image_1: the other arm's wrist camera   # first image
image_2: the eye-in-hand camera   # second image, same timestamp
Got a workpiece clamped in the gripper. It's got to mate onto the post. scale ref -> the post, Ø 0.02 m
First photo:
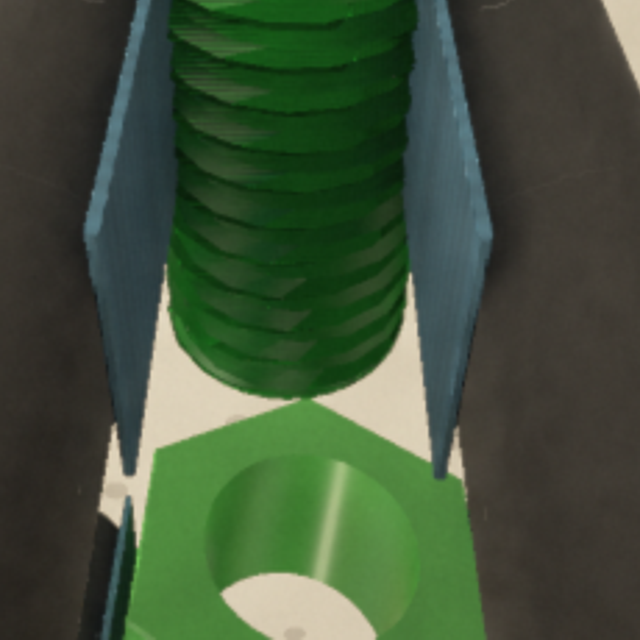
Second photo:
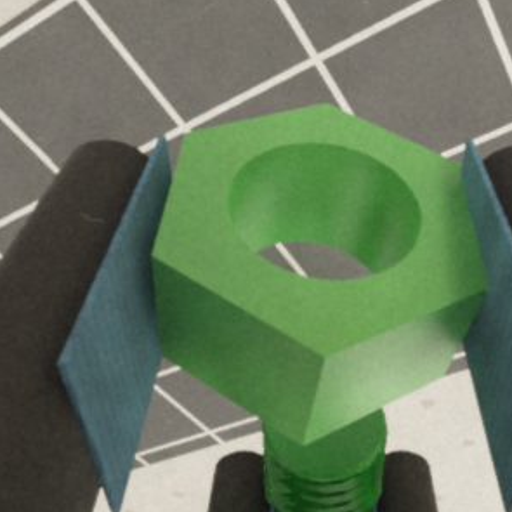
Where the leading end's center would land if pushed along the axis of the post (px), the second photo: (307, 436)
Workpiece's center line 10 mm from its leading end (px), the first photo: (297, 617)
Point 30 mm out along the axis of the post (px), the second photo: (328, 272)
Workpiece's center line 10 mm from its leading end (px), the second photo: (317, 248)
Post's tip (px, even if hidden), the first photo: (288, 304)
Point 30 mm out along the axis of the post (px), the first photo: (284, 524)

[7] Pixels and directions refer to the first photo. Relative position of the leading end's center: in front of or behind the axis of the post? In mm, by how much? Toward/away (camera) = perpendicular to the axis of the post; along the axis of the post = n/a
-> 3.0 mm in front

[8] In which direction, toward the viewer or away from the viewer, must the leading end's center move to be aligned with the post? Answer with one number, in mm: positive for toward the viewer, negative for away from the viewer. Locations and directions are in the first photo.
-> -3.0
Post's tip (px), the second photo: (324, 419)
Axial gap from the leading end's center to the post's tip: 27.8 mm
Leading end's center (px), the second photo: (306, 302)
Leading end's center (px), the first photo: (312, 542)

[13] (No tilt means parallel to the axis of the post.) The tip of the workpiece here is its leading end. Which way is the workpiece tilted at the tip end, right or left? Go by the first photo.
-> Right
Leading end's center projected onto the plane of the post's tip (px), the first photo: (320, 334)

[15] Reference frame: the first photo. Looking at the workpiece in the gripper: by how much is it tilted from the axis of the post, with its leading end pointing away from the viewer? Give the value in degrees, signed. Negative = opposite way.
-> 9

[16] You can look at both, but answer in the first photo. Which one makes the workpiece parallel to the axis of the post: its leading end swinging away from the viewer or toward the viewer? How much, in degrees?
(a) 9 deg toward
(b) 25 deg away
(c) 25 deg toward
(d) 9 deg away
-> a

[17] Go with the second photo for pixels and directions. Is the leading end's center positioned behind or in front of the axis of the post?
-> In front
